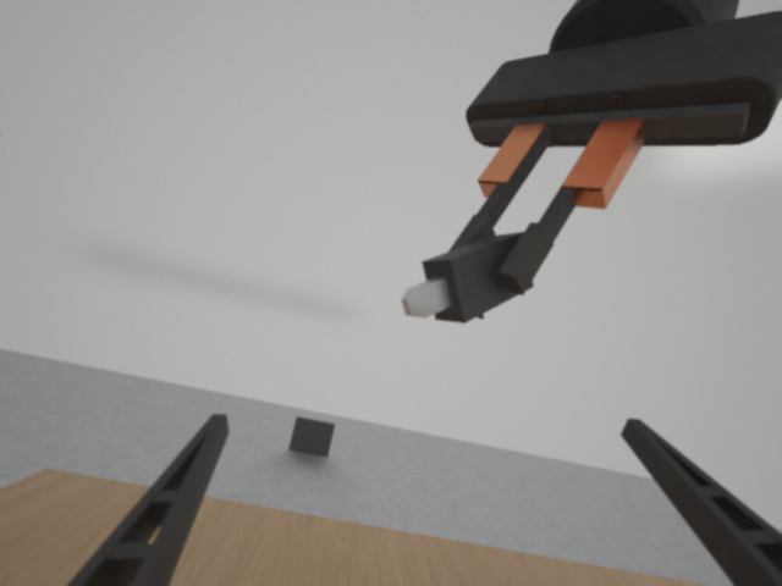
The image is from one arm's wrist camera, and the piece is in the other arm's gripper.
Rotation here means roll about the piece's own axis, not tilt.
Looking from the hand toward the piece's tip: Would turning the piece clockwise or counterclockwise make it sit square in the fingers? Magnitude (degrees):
Counterclockwise, 16.2 degrees

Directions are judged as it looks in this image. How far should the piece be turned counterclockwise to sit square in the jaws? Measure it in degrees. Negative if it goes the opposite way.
-16.2

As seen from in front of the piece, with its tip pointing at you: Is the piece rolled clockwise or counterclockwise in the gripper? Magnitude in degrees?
Counterclockwise, 16.2 degrees
